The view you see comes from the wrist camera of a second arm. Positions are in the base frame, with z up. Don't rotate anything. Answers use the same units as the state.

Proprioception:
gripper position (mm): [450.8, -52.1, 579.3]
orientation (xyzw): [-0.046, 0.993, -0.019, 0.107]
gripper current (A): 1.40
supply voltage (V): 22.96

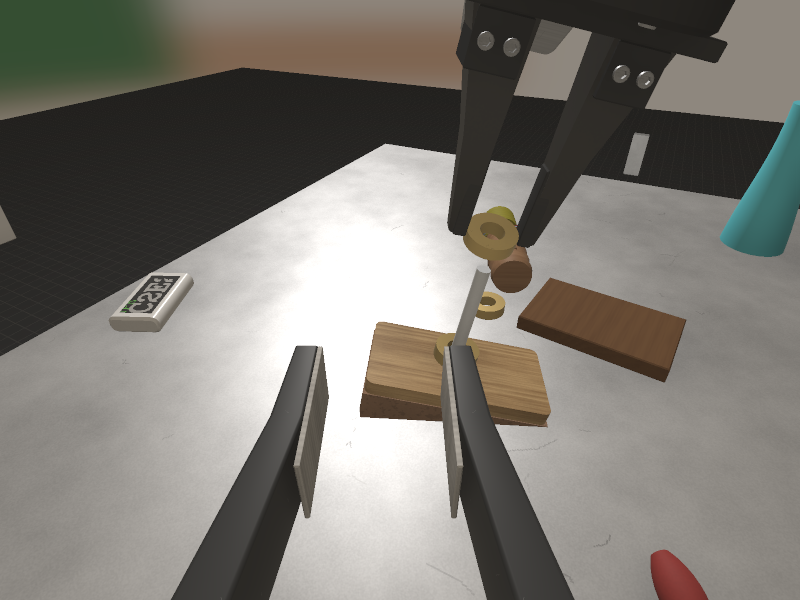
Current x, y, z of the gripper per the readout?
[450.8, -52.1, 579.3]

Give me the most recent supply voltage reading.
22.96 V
